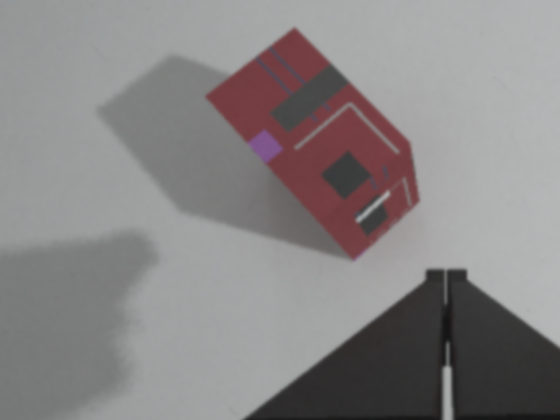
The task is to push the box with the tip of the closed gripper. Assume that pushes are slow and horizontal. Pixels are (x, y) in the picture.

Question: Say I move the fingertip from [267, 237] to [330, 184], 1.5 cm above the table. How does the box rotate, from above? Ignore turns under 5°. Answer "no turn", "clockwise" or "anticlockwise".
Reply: no turn
